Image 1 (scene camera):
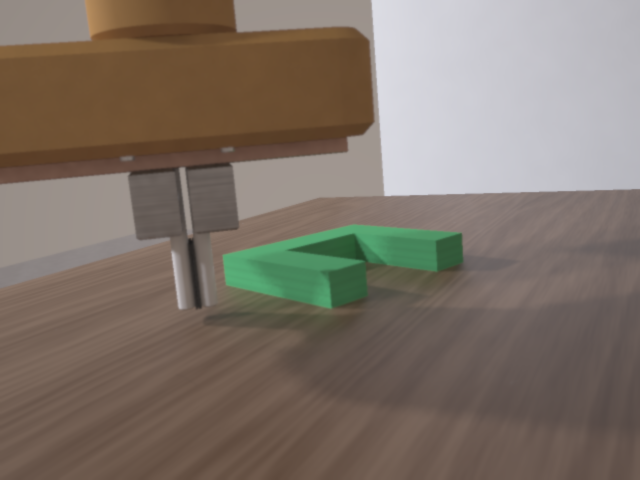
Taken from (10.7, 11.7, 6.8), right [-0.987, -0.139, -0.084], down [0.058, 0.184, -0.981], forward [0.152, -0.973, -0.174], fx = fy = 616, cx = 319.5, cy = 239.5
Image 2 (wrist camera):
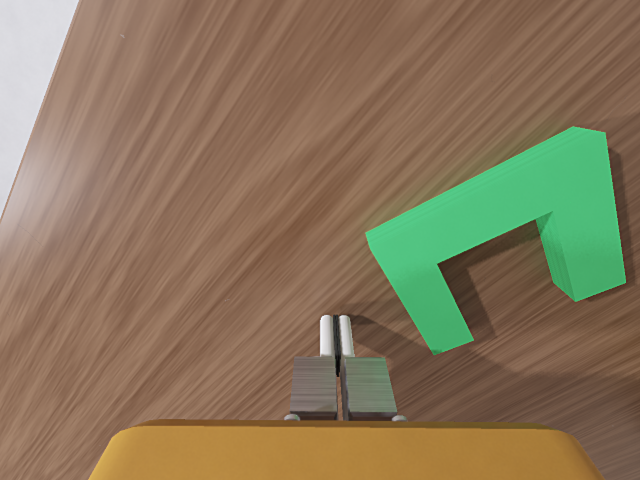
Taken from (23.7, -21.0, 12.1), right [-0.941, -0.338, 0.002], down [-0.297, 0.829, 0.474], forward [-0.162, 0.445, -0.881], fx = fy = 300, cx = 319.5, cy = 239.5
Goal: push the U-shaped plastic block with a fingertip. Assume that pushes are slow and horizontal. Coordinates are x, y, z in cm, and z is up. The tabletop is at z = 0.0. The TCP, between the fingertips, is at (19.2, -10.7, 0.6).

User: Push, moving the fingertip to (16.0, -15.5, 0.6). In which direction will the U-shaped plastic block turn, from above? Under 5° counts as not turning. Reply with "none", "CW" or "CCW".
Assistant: none

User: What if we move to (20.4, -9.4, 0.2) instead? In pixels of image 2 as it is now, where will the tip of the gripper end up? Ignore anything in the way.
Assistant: (305, 331)

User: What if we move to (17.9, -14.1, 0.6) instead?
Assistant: (385, 280)

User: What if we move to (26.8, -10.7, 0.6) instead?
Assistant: (185, 284)

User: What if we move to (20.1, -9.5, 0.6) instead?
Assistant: (311, 336)
